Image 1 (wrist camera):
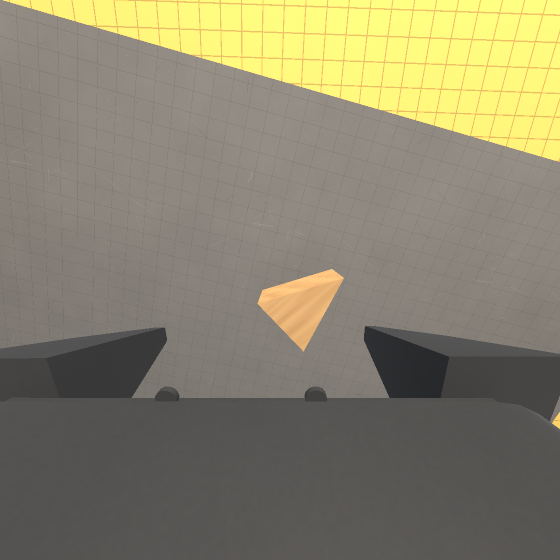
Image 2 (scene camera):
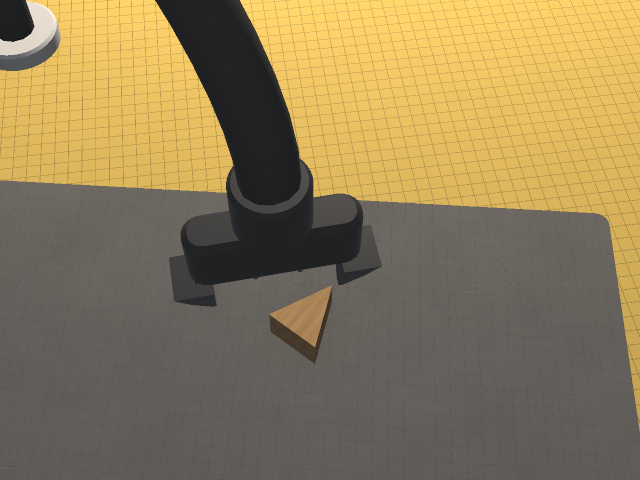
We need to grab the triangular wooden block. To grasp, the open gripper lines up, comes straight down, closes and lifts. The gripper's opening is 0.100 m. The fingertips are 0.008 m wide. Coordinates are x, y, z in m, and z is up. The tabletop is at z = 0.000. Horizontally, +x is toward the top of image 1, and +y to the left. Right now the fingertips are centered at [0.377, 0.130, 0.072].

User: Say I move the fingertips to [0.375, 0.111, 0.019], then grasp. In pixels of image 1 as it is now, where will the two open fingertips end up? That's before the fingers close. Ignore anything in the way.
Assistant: [231, 302] and [361, 300]

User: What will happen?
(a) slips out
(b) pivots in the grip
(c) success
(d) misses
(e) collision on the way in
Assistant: c
